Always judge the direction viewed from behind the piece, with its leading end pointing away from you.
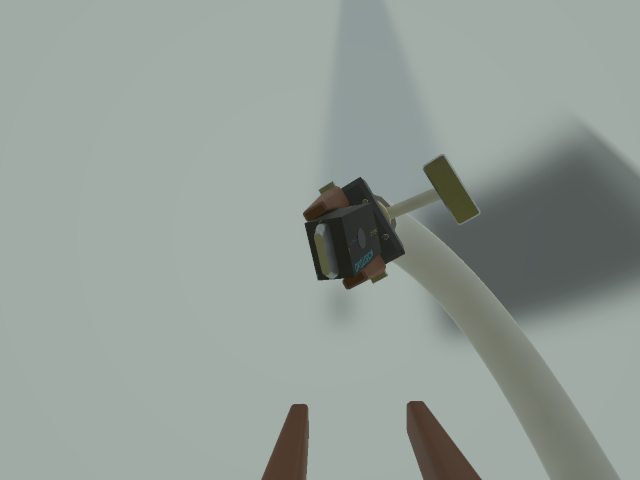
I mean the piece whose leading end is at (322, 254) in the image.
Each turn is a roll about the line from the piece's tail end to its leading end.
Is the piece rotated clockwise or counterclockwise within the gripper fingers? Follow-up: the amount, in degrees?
counterclockwise, 20°

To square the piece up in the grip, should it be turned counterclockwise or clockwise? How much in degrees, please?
clockwise, 20°
